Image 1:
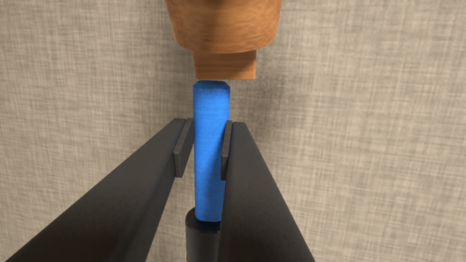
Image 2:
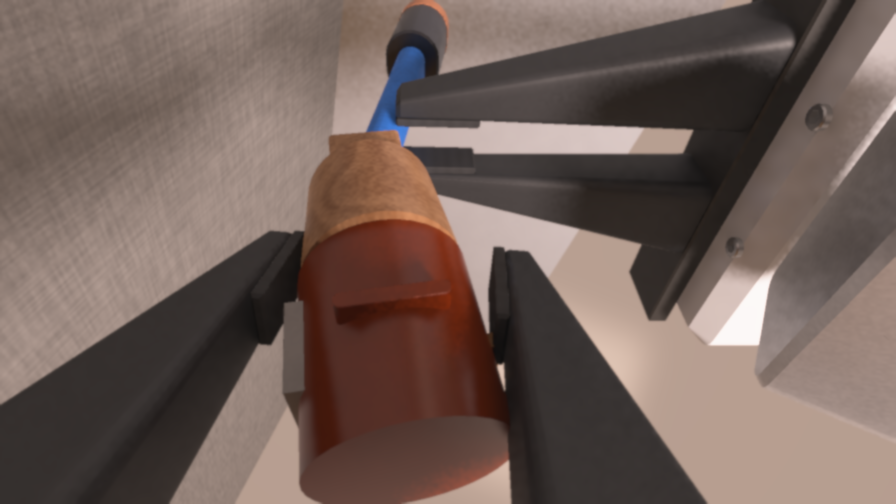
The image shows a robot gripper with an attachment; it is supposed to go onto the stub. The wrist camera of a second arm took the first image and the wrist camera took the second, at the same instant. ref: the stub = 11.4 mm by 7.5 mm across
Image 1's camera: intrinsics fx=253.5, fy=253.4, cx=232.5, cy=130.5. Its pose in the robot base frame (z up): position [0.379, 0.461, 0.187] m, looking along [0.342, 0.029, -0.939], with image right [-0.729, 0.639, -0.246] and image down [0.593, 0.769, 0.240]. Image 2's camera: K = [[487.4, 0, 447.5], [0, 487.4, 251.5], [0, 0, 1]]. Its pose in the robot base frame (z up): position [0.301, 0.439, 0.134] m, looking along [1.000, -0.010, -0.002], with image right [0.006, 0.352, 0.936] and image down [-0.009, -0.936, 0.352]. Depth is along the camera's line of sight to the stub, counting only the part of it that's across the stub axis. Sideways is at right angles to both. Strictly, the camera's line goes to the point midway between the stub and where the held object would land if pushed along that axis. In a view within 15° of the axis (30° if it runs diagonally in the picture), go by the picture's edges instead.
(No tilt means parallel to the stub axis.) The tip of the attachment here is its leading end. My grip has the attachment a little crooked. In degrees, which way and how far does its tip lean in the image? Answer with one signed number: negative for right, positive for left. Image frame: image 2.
18°

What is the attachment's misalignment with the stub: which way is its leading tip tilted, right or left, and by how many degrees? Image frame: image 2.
Left, 18 degrees

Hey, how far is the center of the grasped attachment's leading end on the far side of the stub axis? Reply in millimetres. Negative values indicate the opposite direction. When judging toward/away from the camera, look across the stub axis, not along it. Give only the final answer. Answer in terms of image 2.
-4.2

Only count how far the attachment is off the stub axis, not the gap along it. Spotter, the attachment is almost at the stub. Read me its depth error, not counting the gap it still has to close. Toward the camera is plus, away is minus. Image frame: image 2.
+4.2 mm

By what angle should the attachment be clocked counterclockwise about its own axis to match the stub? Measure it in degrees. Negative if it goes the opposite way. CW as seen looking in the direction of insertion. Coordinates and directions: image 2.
0
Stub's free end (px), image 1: (211, 82)
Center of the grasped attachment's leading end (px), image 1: (226, 68)
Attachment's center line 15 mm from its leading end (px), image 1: (224, 15)
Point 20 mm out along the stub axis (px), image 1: (212, 8)
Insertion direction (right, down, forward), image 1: [-0.05, 0.91, 0.41]
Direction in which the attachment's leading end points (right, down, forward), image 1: [0.02, 0.75, 0.67]
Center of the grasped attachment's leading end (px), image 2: (366, 167)
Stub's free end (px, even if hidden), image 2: (372, 173)
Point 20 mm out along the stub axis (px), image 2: (348, 240)
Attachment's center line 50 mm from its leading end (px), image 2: (405, 412)
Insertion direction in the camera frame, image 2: [0.10, -0.70, 0.71]
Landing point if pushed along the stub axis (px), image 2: (371, 155)
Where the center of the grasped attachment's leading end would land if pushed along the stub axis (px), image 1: (226, 83)
